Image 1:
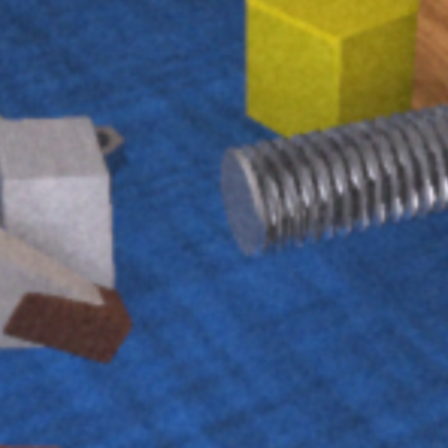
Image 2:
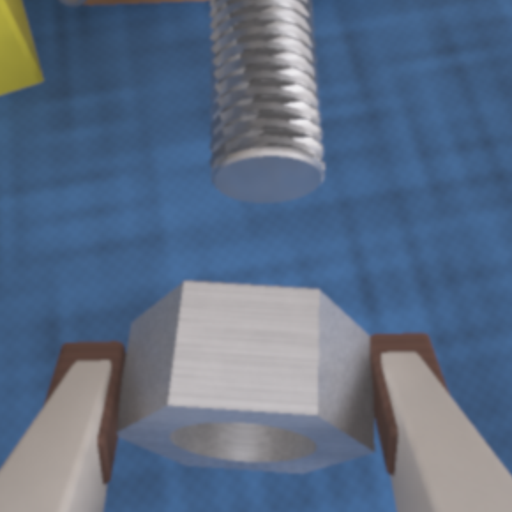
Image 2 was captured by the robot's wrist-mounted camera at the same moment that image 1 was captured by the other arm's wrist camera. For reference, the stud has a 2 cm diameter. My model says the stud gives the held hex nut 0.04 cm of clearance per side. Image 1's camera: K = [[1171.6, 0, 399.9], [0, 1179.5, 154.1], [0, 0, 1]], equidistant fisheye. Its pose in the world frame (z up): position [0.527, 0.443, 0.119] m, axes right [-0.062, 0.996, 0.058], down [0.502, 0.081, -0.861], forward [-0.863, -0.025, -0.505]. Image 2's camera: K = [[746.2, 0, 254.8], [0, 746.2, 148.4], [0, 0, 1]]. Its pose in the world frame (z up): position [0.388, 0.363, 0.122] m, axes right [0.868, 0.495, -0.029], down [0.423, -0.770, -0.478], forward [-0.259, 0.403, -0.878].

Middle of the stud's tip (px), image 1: (238, 203)
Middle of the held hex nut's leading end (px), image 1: (95, 227)
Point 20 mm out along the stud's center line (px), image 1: (127, 227)
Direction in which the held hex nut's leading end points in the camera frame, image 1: [0.91, -0.04, 0.42]
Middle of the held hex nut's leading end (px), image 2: (251, 328)
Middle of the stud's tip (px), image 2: (267, 180)
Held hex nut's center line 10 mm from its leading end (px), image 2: (246, 393)
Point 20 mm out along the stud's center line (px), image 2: (272, 295)
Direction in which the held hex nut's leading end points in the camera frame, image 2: [0.06, -0.81, 0.58]
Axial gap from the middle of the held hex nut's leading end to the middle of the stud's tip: 24.8 mm
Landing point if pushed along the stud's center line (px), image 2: (247, 183)
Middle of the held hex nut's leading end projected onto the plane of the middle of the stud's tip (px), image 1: (231, 197)

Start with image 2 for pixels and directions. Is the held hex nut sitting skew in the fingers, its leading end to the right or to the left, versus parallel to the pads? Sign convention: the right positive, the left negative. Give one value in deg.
5

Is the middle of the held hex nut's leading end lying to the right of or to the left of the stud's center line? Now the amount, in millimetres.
3.4 mm left

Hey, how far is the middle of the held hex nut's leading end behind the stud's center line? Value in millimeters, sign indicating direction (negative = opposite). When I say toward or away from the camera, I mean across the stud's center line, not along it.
0.9

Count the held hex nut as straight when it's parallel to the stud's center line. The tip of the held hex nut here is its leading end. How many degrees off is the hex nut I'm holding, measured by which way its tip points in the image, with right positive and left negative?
5°

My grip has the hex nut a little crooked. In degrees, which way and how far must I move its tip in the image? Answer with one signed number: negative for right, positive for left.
5°

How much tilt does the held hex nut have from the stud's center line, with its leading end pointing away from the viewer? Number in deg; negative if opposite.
7

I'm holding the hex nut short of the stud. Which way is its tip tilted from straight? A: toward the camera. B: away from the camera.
B
